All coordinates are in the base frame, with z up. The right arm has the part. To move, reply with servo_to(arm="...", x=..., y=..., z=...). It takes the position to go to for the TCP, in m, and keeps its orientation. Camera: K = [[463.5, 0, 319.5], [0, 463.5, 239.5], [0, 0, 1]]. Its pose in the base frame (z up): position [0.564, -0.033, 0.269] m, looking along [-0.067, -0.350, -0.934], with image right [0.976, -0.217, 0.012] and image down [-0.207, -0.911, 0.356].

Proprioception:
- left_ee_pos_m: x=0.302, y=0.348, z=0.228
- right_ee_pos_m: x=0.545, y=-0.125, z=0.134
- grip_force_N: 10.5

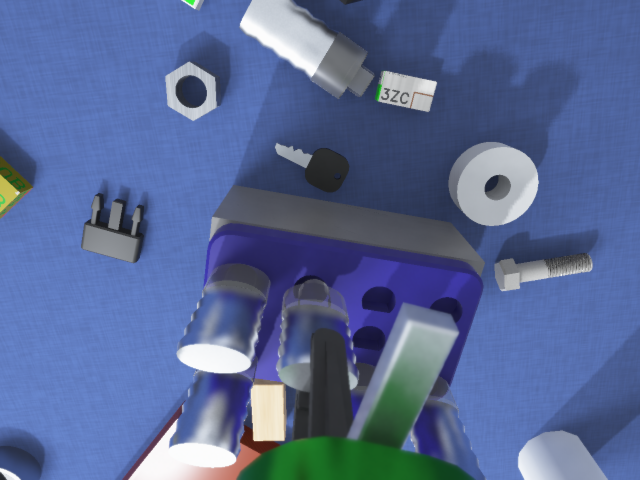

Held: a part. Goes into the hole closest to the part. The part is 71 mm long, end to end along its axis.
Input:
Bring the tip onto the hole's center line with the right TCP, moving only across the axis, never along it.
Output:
servo_to(arm="right", x=0.543, y=-0.125, z=0.134)
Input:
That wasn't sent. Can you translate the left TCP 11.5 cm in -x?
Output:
servo_to(arm="left", x=0.187, y=0.348, z=0.228)
